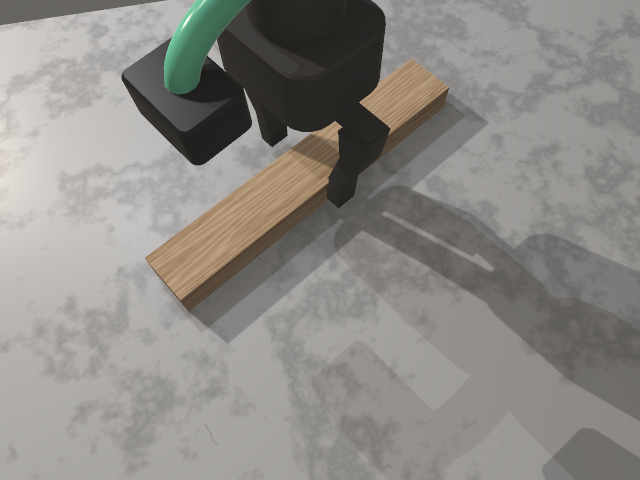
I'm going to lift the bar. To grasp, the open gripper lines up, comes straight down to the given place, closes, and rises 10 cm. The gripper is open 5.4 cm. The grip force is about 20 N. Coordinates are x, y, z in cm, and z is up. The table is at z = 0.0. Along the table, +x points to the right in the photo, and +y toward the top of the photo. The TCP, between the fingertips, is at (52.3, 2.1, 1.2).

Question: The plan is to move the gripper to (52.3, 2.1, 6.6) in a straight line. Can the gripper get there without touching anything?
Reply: Yes.
